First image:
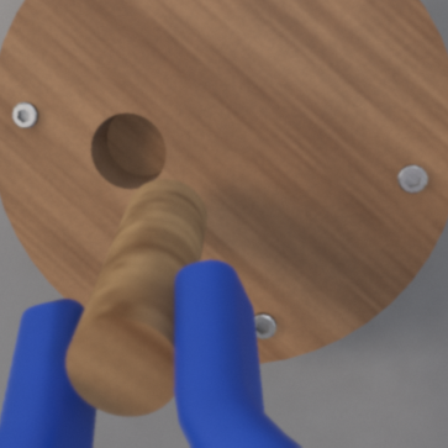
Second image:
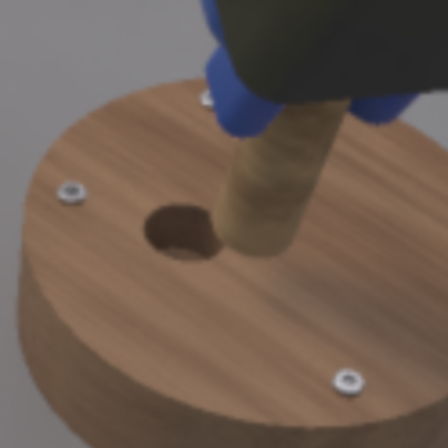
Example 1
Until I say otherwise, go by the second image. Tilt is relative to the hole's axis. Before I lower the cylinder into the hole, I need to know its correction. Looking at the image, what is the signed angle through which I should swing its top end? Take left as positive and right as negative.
6°
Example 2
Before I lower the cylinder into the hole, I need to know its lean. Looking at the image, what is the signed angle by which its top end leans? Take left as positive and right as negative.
-6°
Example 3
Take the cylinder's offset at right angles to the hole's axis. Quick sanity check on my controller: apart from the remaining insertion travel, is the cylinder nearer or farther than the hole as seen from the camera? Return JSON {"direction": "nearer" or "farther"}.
{"direction": "nearer"}
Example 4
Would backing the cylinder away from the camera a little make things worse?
No
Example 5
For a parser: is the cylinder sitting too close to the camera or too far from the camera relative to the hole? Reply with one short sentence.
It is too close to the camera.
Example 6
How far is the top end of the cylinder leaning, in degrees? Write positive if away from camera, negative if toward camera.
-7°
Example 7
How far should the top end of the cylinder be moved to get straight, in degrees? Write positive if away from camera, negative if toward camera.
+7°
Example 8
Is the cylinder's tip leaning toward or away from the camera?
It's leaning away from the camera.
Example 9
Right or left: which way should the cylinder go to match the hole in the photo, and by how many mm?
Left, 11 mm
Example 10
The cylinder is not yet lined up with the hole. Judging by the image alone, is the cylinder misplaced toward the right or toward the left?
Toward the right
